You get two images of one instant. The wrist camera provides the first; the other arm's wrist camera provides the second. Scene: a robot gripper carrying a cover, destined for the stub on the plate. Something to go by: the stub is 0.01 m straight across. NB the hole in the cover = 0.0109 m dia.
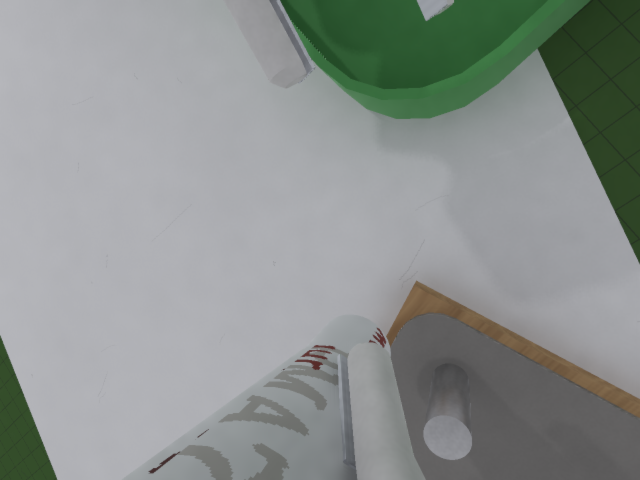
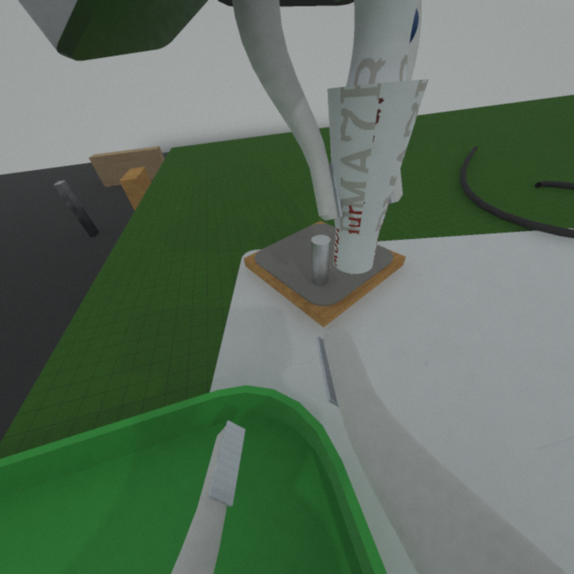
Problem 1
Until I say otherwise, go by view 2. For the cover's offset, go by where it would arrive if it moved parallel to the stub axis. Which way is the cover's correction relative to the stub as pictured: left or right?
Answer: Left
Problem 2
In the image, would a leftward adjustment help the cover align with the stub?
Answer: Yes
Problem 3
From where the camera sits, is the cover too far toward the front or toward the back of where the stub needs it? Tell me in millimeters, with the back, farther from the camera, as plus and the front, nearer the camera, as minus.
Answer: -22.0 mm
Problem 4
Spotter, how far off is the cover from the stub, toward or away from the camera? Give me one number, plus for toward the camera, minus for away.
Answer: +22.0 mm
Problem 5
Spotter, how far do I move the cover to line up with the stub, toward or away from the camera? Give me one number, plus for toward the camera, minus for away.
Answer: -22.0 mm
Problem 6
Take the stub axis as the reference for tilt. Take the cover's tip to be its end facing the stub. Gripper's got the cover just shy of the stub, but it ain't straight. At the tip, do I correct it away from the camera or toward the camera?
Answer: Away
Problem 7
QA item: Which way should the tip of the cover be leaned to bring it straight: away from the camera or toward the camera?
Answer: The tip should be leaned 3° away from the camera.
